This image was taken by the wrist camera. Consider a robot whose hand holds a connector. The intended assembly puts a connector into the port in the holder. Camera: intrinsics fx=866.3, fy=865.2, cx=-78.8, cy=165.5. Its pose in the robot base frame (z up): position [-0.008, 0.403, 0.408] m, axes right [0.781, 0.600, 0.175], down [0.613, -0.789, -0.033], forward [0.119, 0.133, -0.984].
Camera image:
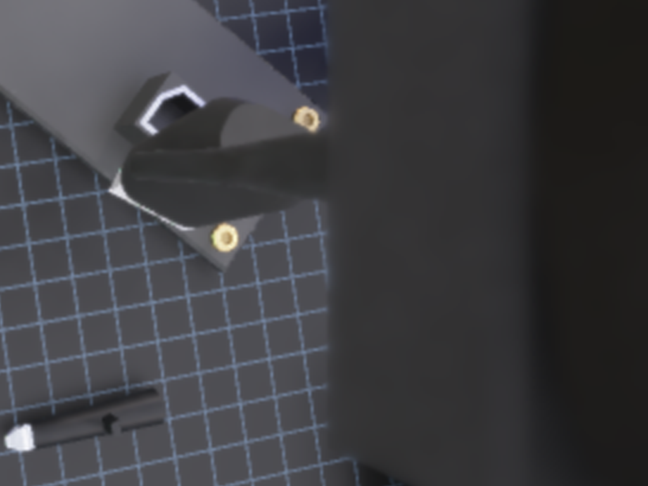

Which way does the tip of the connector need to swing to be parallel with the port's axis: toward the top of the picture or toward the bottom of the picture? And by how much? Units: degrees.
Up, 7 degrees
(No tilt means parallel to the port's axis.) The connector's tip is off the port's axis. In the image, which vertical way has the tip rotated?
Down
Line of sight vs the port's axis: 28 degrees
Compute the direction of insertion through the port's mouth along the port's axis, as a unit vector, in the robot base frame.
[0.00, 0.00, -1.00]
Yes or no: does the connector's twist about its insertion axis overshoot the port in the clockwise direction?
No
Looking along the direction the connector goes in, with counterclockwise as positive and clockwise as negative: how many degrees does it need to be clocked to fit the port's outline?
-9°
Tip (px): (156, 188)
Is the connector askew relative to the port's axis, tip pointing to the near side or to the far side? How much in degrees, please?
Far side, 7 degrees
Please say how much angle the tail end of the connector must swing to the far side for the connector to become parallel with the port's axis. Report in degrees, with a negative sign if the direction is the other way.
+7
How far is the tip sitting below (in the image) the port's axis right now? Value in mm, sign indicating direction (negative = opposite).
+11.3
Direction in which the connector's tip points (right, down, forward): [-0.04, 0.14, 0.99]
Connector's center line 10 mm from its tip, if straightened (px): (181, 188)
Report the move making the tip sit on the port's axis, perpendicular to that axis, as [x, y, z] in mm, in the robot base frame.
[1.2, 16.6, 0.0]
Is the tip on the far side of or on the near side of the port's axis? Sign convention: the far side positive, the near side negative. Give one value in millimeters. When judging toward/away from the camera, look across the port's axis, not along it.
-12.1
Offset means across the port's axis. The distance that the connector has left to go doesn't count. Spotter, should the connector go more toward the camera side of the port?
No
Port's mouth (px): (190, 127)
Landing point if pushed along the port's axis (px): (139, 189)
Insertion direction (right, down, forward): [-0.18, 0.03, 0.98]
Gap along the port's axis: 7.7 mm
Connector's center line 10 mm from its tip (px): (173, 182)
